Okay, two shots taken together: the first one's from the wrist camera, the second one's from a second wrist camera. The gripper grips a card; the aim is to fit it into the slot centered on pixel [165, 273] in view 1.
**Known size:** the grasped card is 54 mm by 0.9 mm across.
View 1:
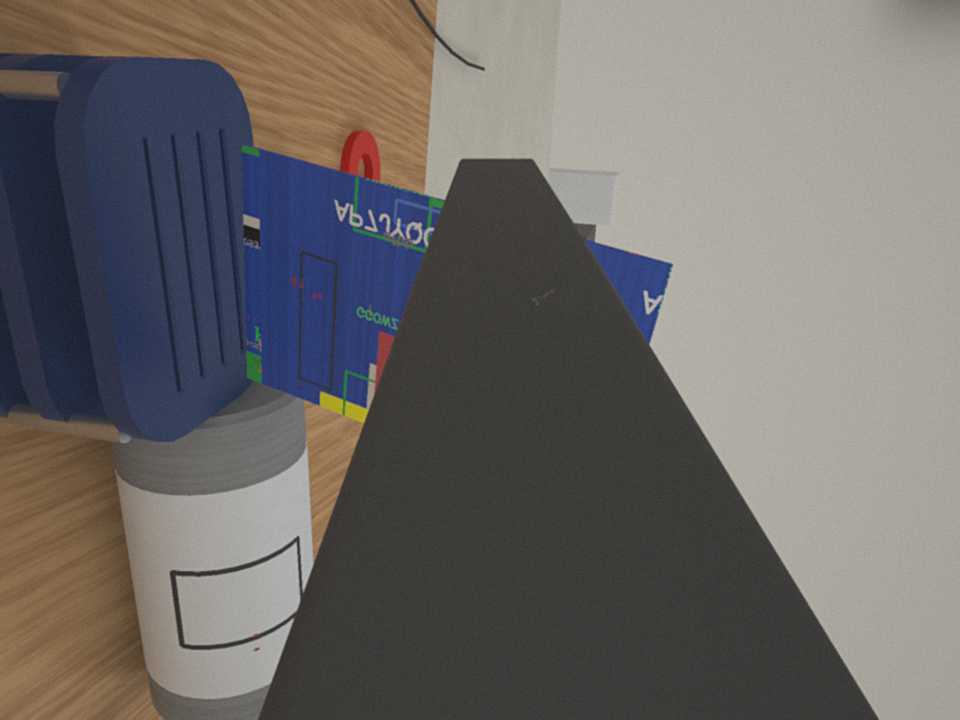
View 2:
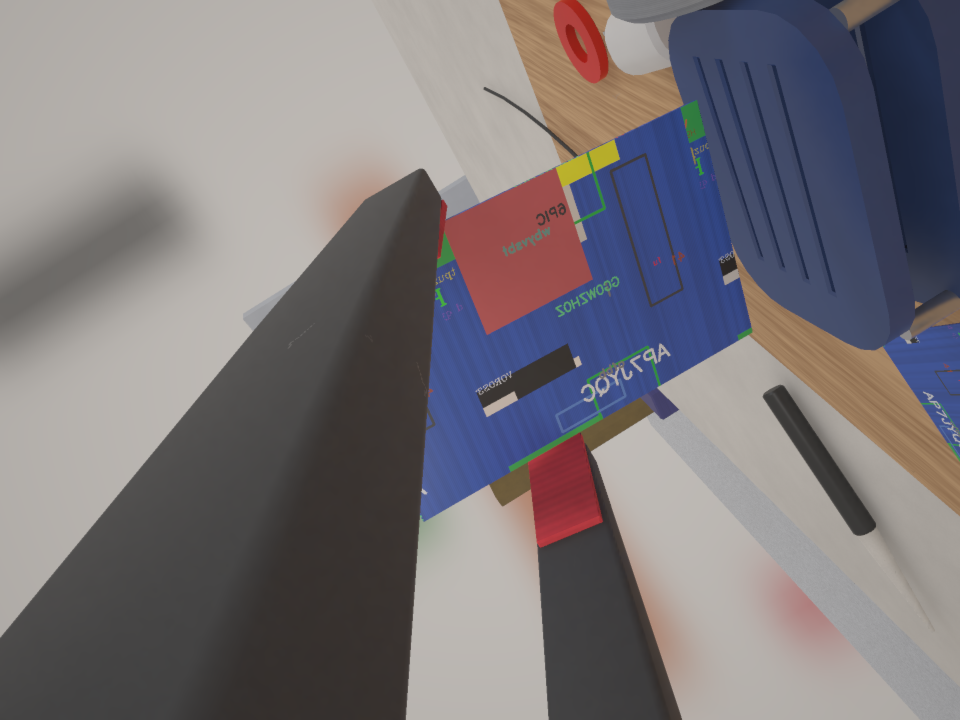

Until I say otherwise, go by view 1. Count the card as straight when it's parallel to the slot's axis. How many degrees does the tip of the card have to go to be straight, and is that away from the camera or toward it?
5°, toward the camera

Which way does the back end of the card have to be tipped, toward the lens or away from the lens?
Away from the lens

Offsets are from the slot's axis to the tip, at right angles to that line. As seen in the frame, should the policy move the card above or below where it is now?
Below

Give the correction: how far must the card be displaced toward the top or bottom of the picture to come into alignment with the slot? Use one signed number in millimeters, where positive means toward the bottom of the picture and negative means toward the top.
+2.2 mm

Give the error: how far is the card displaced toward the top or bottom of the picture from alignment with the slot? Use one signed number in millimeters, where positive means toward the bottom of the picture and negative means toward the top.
-2.2 mm

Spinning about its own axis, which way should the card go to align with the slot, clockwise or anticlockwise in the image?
It should go clockwise.

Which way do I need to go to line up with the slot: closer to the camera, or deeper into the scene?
Closer to the camera.

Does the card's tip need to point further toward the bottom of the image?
Yes
